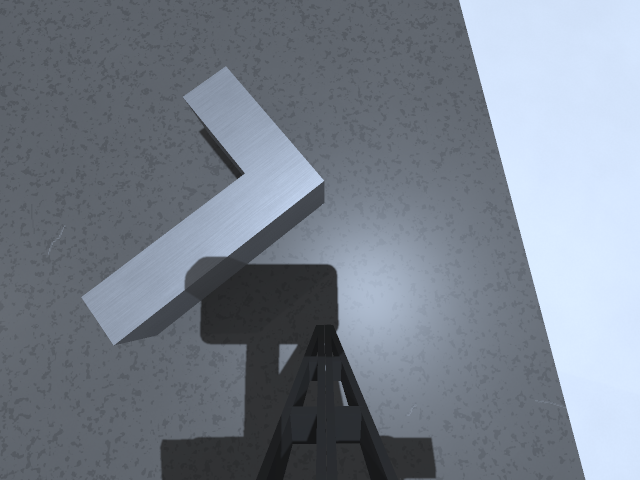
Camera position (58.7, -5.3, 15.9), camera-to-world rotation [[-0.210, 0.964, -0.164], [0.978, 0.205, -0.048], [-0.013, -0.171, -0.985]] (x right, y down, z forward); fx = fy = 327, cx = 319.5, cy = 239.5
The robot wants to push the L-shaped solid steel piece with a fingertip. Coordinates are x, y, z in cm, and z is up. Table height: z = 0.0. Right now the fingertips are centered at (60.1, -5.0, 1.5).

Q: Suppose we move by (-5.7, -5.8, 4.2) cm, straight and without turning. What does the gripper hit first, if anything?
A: Nothing

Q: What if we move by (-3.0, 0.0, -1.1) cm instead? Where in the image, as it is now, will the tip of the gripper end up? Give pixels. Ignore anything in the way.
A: (337, 265)
